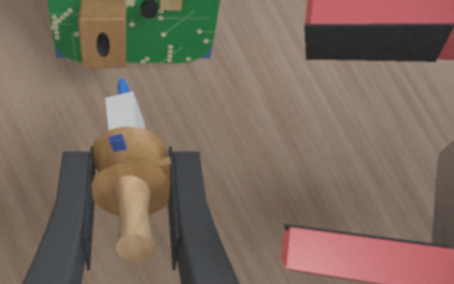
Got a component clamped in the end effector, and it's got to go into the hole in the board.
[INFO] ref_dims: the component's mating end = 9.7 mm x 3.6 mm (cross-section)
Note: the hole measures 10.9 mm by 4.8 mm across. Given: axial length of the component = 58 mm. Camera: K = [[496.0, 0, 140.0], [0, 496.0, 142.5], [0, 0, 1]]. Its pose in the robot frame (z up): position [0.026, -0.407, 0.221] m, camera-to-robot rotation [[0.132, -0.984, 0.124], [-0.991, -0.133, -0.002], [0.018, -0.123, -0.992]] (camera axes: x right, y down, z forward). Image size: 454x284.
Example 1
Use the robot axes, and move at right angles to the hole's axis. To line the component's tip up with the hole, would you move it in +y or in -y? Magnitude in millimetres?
+y, 7.3 mm
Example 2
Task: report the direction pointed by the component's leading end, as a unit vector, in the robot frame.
[0.82, 0.17, -0.55]
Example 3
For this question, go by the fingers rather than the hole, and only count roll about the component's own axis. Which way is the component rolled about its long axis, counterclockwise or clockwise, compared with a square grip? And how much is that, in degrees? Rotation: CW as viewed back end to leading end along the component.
Counterclockwise, 15 degrees
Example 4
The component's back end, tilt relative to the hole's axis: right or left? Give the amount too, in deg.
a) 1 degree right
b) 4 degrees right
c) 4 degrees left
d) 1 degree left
b
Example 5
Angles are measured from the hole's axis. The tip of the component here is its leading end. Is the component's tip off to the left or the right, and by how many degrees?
The left, 4°
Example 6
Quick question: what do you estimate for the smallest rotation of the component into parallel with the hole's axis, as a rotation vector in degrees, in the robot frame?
[-2, -1, -3]
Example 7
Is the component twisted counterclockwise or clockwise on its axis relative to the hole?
Counterclockwise
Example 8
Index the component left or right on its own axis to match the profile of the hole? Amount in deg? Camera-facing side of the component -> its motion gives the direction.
Right, 15 degrees
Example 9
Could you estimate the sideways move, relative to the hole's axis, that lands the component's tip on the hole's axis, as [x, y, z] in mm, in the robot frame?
[-0.6, 7.3, 0.6]
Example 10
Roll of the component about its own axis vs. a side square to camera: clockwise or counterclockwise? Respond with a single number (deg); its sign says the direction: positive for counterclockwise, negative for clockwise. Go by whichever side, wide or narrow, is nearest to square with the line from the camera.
12
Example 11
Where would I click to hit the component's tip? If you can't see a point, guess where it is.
(123, 86)
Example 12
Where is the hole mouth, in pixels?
(103, 45)
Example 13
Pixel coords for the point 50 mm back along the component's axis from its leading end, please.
(134, 220)
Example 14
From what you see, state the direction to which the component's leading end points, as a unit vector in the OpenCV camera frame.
[-0.07, -0.76, 0.65]
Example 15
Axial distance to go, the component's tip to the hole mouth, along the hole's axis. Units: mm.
19.8 mm
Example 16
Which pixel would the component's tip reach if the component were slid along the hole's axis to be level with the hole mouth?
(124, 46)
